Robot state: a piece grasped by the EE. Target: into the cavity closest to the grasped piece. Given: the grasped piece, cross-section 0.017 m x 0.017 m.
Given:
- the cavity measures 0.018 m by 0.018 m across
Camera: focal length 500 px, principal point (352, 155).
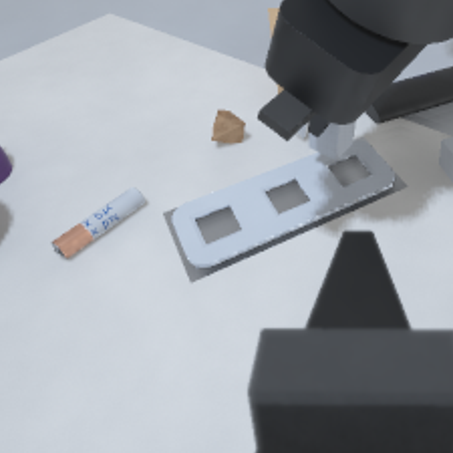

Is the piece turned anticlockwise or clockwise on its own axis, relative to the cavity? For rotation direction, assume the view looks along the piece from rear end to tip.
anticlockwise
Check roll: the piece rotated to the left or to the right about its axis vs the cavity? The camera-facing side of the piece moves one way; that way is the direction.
right
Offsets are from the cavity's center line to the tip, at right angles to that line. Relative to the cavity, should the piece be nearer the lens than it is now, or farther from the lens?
Nearer
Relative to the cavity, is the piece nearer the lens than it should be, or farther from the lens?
Farther
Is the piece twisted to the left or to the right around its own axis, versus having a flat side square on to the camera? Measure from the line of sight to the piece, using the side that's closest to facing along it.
left
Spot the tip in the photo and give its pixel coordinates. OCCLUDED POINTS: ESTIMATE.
(331, 146)
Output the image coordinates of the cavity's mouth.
(349, 168)
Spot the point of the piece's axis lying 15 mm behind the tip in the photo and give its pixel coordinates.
(332, 124)
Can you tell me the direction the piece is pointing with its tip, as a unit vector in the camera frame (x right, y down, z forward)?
[-0.09, 0.72, 0.69]
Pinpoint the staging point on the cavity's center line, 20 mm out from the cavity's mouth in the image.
(349, 141)
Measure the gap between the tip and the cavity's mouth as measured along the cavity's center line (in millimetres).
11 mm
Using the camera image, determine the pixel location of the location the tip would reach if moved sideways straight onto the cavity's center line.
(349, 153)
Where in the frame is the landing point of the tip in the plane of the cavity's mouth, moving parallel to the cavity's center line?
(331, 161)
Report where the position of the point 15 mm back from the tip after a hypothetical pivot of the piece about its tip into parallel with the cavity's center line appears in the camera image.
(330, 124)
